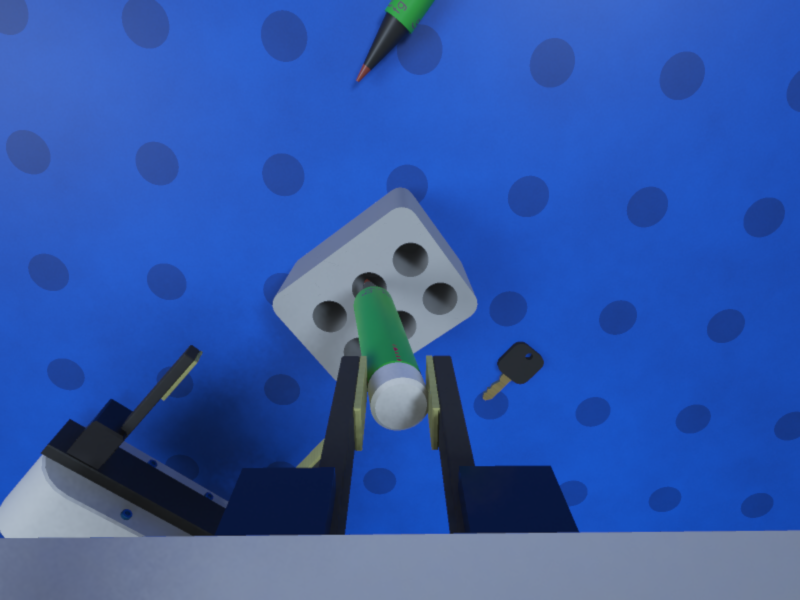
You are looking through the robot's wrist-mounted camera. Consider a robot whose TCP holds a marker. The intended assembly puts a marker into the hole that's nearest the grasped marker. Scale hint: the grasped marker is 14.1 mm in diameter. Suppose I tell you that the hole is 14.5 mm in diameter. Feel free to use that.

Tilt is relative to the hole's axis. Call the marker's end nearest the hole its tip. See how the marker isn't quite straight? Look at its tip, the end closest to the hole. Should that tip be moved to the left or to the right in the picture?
Right

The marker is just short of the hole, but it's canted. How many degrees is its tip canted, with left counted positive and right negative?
+7°

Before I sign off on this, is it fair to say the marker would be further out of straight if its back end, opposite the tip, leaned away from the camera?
No

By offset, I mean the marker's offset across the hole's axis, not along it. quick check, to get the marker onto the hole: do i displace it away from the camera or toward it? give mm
away from the camera, 3.7 mm

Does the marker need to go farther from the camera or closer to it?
Farther from the camera, by 3.7 mm.

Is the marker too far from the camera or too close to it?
Too close to the camera, by 3.7 mm.

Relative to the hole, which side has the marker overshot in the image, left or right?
Left

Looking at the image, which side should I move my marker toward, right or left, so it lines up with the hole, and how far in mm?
Right, 1.5 mm

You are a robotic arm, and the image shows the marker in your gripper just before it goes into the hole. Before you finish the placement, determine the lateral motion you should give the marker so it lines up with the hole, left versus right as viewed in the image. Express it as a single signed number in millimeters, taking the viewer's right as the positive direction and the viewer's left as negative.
+1.5 mm
